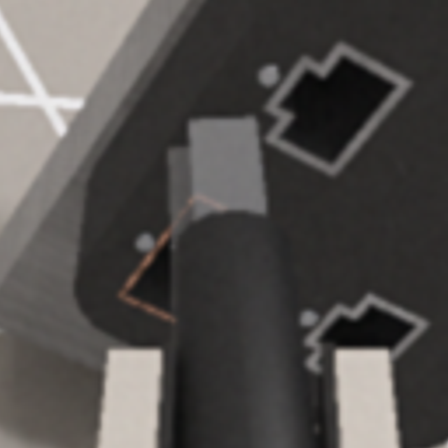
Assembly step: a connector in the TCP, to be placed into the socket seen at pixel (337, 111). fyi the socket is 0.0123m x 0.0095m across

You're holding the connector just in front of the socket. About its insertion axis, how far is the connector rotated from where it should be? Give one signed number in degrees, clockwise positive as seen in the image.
-32.2°

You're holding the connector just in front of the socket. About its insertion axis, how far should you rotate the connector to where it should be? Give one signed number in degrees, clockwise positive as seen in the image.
+32.2°

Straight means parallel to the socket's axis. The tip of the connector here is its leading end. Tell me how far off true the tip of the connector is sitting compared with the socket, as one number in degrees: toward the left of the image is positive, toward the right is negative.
3.1°

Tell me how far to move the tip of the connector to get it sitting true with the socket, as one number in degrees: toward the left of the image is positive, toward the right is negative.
-3.1°

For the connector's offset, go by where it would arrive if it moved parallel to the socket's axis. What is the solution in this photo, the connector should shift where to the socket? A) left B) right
B

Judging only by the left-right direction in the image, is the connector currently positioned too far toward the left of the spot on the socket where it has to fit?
Yes

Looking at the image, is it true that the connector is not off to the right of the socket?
Yes

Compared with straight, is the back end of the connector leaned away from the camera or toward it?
Away from the camera

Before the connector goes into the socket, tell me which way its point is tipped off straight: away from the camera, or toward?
Toward
